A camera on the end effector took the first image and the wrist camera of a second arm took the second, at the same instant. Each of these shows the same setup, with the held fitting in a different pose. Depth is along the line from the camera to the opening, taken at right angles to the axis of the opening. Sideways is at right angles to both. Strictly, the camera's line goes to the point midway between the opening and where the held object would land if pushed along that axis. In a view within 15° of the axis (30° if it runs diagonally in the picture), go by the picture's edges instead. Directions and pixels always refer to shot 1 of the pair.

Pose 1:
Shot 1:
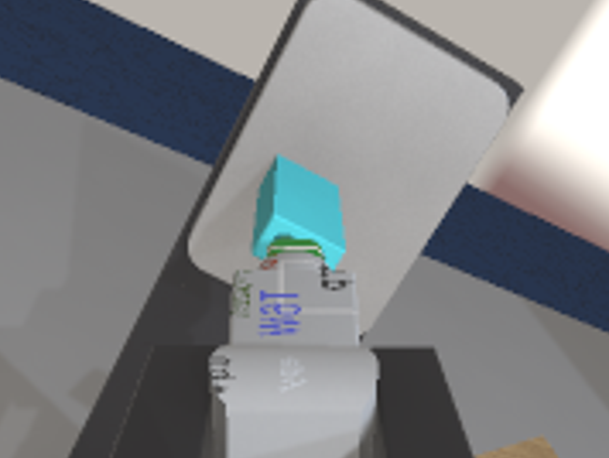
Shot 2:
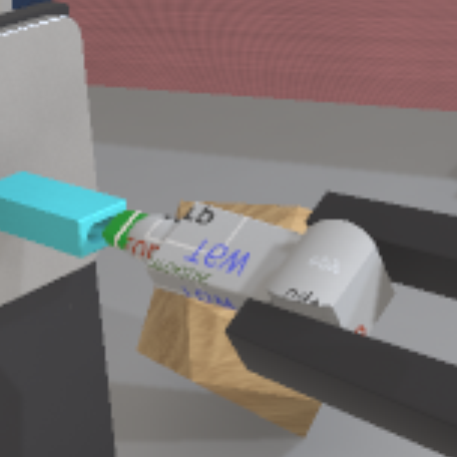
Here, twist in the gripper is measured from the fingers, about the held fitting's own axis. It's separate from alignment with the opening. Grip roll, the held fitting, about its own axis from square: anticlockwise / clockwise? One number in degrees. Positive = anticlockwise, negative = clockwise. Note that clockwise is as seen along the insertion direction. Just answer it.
0

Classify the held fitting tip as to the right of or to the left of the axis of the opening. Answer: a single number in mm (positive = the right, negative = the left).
-1

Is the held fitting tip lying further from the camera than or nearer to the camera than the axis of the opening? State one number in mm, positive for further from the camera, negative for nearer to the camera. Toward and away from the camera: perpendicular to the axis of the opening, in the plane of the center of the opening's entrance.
-3

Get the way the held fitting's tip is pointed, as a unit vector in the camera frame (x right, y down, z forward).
[-0.02, -0.51, 0.86]

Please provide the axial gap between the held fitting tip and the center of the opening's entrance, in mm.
5 mm

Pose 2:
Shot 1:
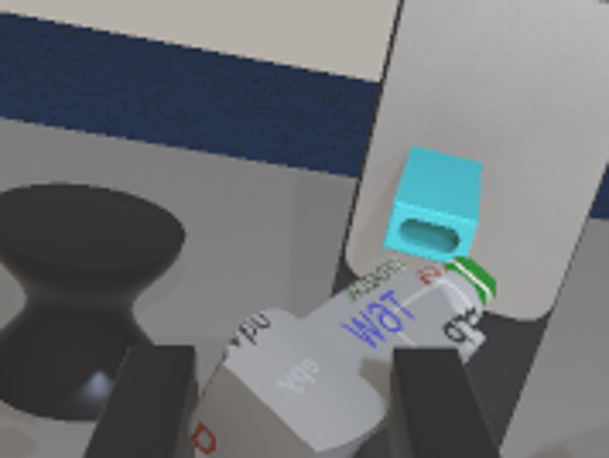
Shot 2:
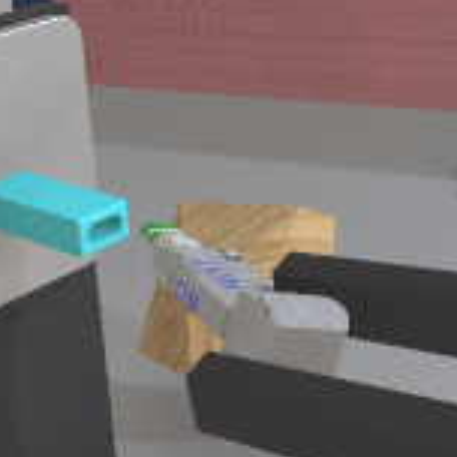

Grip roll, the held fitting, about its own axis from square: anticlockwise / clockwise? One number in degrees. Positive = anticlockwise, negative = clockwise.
-29

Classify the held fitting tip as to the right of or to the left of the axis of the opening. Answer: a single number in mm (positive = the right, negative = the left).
+9

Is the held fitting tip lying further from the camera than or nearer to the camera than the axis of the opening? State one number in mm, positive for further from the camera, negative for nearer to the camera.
+3

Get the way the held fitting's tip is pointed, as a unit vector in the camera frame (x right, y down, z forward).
[0.55, -0.39, 0.74]

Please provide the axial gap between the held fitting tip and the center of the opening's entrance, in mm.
6 mm

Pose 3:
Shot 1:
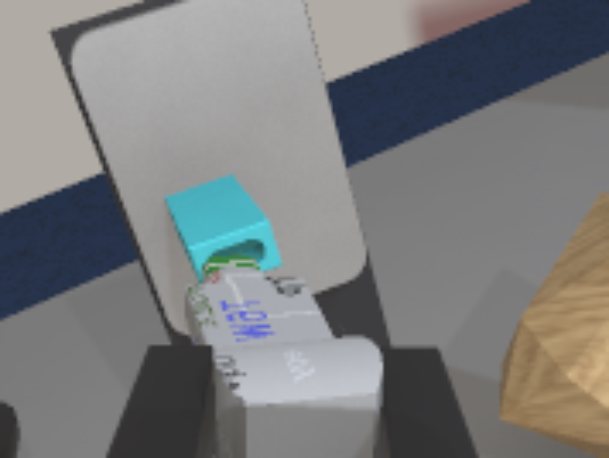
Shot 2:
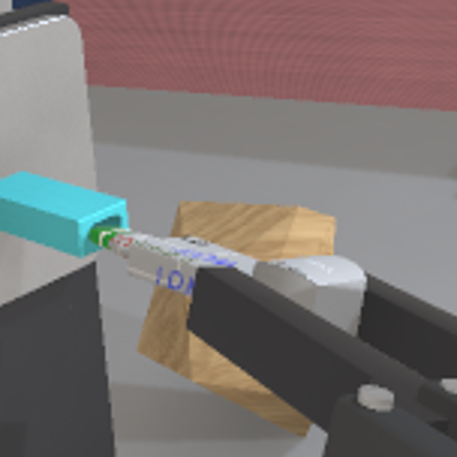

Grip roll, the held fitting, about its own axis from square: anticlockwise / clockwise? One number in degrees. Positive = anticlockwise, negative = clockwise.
0

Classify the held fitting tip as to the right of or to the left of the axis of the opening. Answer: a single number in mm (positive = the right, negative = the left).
-2

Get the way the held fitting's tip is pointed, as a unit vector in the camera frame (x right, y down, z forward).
[-0.23, -0.44, 0.87]

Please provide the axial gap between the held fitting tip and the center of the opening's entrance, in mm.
0 mm
